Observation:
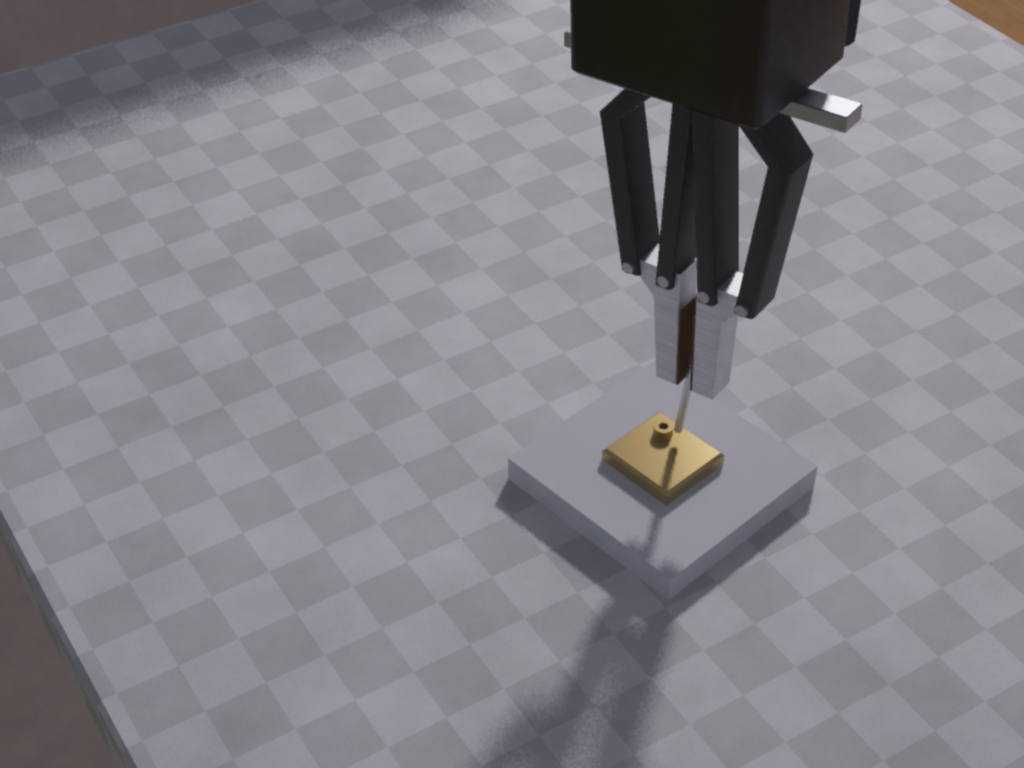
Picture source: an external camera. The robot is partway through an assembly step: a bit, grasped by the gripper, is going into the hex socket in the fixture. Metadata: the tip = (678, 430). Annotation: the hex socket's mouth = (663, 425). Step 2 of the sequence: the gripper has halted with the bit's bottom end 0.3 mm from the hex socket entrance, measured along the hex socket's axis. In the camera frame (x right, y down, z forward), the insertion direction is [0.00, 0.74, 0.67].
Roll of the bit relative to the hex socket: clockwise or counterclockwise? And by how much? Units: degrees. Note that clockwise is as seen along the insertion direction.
Unclear from this view: somewhere between 10 deg clockwise and 30 deg counterclockwise. I'd look again from closer, or from another side.
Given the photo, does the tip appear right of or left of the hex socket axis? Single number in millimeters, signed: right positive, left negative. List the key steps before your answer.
Tip at (678, 430), hex socket at (663, 425)
Gap along the axis ≈ 0.3 mm
Pushed straight in, it lands at (677, 431)
Its miss has a component of 14.8 px right
Scale that way ≈ 2.58 px/mm
Offset = 14.8 / 2.58 = 5.7 mm
So: 5.7
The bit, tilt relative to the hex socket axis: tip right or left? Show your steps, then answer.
Tip at (678, 430)
30 mm back along its center line: (689, 379)
If it were straight, that would be at (683, 373)
The difference has a component of 6.7 px right
At about 2.67 px/mm, that's 6.7 / 2.67 = 2.5 mm
Its back end leans asin(2.5 / 30) = 5° that way, so its tip points left
So: Left
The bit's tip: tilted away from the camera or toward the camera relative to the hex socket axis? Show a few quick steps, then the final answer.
If it were straight, the bit would be seen about 47° from end-on
It's seen about 41° from end-on
Its back end leans 47 - 41 = 6° toward the camera, so its tip points away from the camera
So: Away
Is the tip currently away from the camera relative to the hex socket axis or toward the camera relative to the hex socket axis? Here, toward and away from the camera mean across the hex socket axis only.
Toward
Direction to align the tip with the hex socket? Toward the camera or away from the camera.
Away
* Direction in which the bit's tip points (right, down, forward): [-0.07, 0.67, 0.74]
